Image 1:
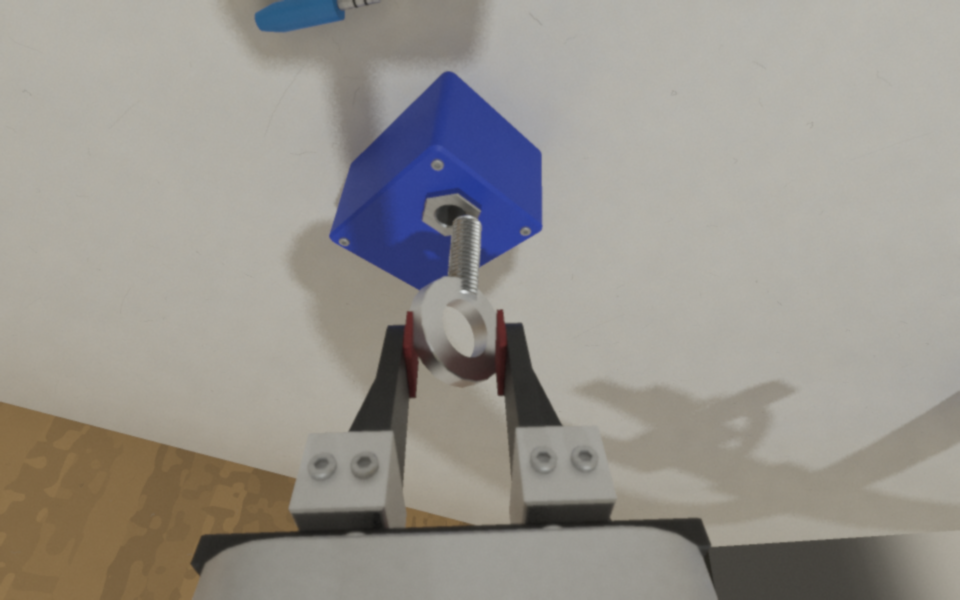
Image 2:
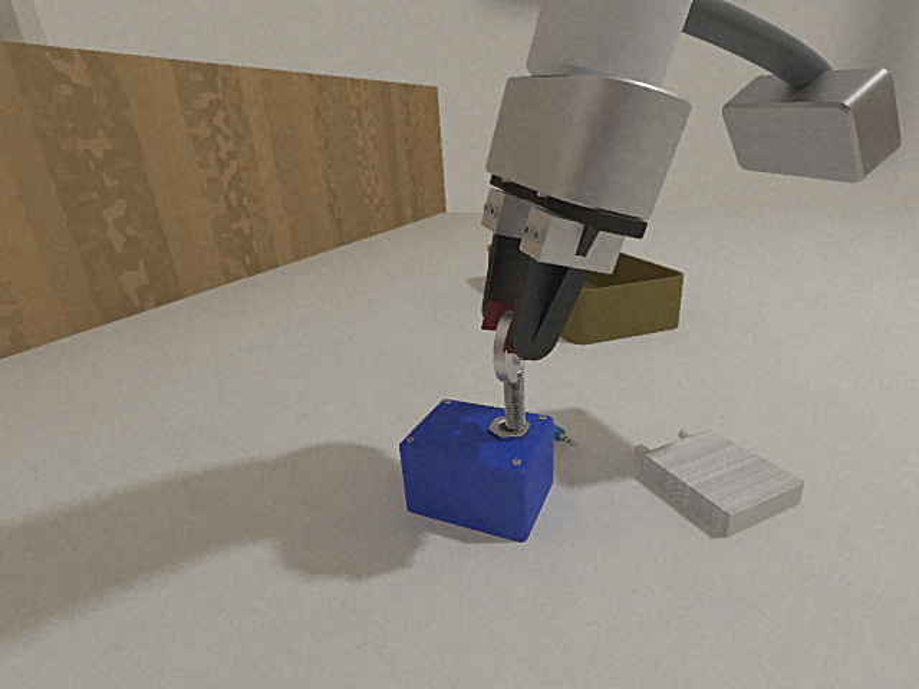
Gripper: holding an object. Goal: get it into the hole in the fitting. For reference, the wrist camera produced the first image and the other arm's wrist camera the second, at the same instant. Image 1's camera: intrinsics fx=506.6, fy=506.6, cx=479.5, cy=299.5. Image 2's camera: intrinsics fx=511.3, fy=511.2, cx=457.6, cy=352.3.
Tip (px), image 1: (467, 224)
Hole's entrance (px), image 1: (450, 216)
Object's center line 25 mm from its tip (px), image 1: (462, 285)
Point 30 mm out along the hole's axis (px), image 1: (441, 286)
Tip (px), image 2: (515, 423)
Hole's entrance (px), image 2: (509, 425)
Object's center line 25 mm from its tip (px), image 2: (513, 378)
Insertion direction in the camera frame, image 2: [0.06, 0.92, 0.39]
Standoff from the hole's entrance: 4.0 mm
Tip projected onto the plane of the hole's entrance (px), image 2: (515, 430)
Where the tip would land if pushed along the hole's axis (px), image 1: (468, 215)

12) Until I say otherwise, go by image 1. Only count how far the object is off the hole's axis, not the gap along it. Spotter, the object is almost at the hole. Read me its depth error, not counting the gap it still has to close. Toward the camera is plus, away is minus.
+1.4 mm

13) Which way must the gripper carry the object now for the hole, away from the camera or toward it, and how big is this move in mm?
Away from the camera, 1.4 mm.

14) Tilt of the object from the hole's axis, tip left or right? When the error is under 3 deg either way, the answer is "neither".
neither

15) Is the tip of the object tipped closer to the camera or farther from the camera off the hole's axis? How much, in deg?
1 deg closer

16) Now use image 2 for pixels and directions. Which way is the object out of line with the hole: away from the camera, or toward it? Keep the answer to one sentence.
It is out of line toward the camera.
